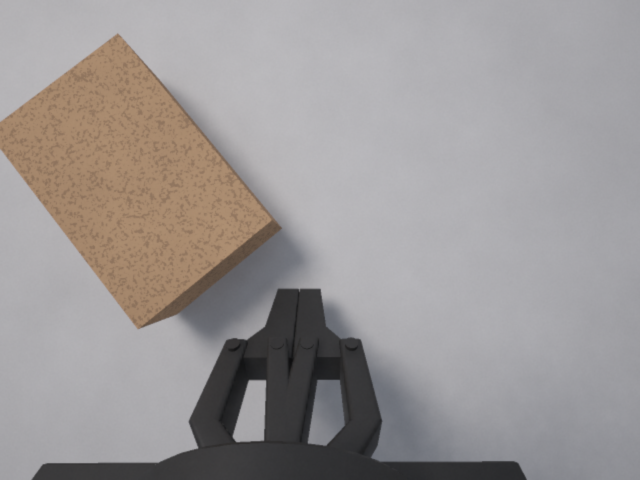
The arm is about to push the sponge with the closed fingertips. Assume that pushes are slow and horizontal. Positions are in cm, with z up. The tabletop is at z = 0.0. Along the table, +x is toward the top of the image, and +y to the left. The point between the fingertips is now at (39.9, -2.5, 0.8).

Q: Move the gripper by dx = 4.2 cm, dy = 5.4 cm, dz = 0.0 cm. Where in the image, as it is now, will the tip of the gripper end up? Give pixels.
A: (185, 208)

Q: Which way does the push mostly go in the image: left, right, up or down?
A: left

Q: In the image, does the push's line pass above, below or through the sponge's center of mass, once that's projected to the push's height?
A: Through it

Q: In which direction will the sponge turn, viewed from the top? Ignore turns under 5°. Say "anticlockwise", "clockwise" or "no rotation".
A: no rotation
